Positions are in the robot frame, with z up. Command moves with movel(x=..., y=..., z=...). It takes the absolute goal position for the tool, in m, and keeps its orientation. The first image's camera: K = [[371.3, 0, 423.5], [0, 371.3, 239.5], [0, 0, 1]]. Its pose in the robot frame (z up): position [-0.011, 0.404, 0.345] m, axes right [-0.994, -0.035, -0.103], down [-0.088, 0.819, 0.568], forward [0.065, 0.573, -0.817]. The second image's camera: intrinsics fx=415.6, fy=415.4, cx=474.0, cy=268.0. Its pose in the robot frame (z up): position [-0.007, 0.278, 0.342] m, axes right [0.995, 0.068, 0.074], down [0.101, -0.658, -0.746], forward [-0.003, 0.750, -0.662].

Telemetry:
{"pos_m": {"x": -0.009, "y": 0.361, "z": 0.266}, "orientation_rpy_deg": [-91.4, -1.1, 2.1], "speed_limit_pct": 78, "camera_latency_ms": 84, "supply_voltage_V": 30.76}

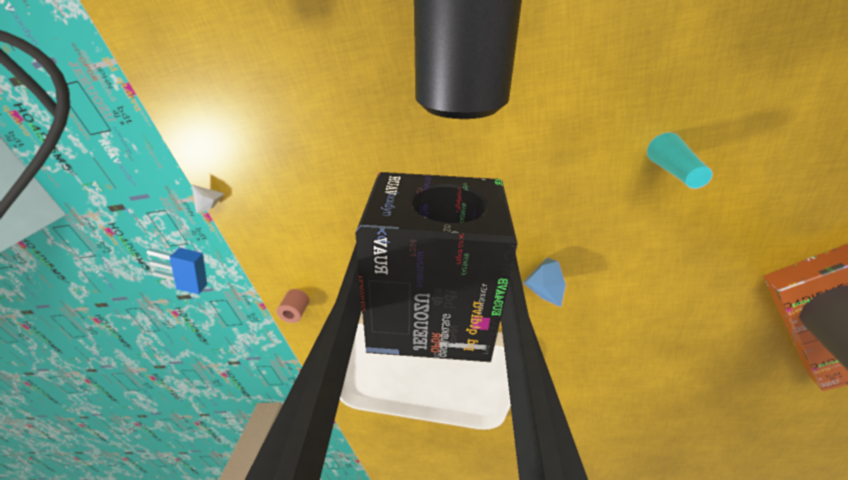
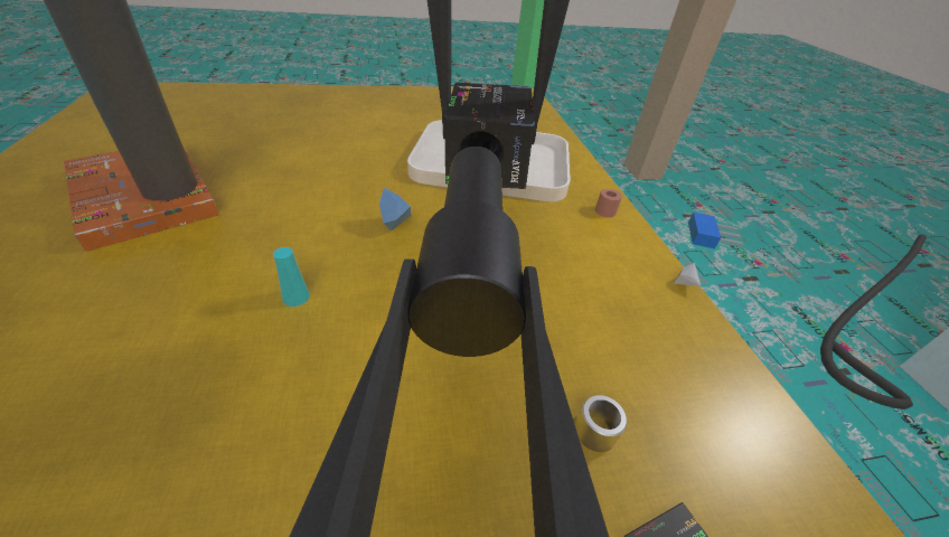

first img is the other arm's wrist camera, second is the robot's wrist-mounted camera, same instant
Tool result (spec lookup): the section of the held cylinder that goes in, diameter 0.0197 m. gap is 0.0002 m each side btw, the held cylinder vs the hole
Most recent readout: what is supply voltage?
30.76 V
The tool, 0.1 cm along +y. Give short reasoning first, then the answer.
Now at {"x": -0.009, "y": 0.361, "z": 0.266}
Move by {"x": 0.000, "y": 0.001, "z": 0.000}
x: -0.009 + 0.000 = -0.009
y: 0.361 + 0.001 = 0.362
z: 0.266 + 0.000 = 0.266
So: movel(x=-0.009, y=0.362, z=0.266)
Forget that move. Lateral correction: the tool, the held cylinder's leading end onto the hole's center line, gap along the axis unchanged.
movel(x=-0.008, y=0.361, z=0.259)
